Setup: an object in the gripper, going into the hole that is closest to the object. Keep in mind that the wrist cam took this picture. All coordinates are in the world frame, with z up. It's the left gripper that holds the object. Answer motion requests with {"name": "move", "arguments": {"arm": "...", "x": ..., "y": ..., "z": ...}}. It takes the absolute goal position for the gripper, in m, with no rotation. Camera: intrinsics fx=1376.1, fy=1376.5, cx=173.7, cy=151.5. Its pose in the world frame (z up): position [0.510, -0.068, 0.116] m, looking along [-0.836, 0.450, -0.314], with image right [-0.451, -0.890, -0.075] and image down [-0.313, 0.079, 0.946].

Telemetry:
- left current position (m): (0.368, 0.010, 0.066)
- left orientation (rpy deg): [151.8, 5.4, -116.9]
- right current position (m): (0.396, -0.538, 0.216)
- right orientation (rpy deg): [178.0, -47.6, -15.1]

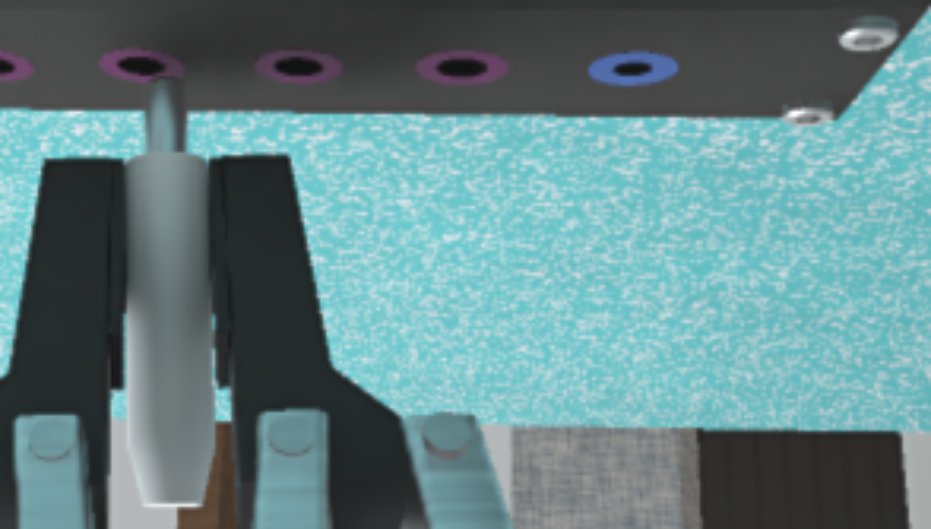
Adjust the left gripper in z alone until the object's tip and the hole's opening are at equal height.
{"name": "move", "arguments": {"arm": "left", "x": 0.368, "y": 0.010, "z": 0.064}}

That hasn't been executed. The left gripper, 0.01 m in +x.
{"name": "move", "arguments": {"arm": "left", "x": 0.378, "y": 0.010, "z": 0.066}}
